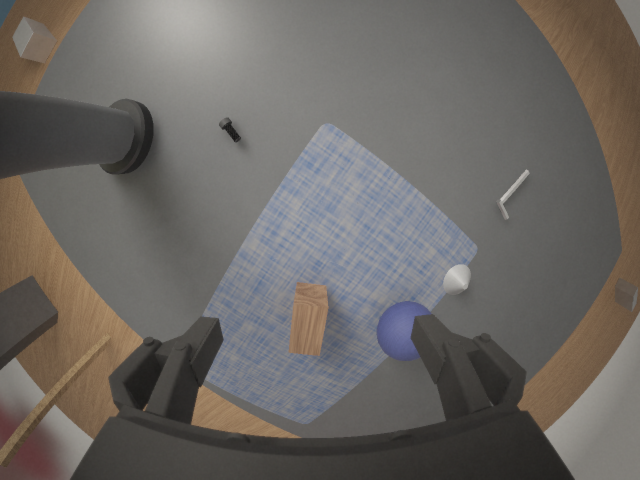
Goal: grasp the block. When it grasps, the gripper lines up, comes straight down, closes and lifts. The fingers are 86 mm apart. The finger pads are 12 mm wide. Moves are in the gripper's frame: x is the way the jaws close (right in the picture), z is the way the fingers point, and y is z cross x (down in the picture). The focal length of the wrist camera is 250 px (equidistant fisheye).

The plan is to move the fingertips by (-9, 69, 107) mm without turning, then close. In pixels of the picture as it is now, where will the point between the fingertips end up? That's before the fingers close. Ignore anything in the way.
(306, 323)

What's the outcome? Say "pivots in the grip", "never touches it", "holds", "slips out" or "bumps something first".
never touches it

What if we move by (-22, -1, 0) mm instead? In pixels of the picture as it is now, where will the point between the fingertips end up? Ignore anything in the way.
(267, 329)

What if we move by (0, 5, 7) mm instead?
(317, 332)

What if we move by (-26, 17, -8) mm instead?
(258, 371)

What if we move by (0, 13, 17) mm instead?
(316, 333)
